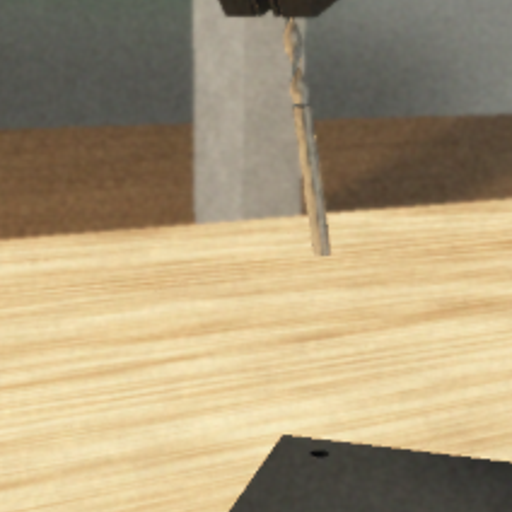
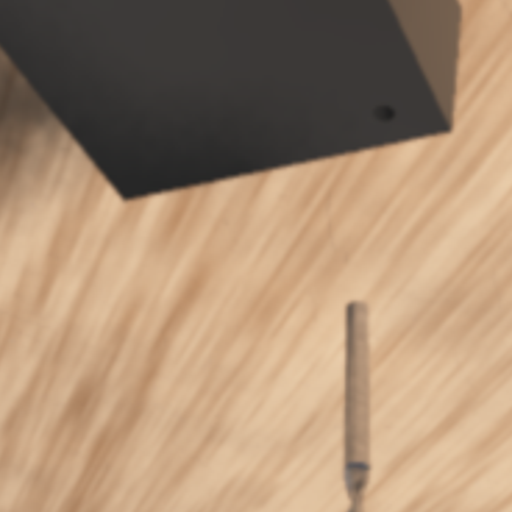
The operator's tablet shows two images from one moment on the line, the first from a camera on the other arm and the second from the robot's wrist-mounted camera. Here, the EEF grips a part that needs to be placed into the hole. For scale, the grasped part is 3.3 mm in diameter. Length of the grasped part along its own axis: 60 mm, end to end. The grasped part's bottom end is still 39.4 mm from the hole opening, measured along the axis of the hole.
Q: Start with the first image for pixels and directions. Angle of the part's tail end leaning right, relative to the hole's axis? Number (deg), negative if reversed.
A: -9.3
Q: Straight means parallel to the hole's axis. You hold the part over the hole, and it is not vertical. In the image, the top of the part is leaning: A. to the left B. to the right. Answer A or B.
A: A
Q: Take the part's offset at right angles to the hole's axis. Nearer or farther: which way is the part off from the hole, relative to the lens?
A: Nearer
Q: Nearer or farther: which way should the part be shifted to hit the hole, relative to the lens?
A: Farther
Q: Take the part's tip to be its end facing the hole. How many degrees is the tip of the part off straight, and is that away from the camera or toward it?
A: 2.2°, away from the camera
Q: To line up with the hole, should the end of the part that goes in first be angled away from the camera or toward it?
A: toward
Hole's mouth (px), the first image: (319, 453)
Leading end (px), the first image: (322, 255)
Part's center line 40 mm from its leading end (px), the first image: (290, 24)
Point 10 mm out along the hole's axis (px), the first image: (321, 405)
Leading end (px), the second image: (357, 306)
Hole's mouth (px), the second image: (383, 113)
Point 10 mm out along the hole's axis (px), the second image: (377, 157)
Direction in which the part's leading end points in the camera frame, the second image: [0.00, -0.65, 0.76]
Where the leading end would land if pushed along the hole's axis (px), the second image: (384, 108)
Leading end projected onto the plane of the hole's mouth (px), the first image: (316, 455)
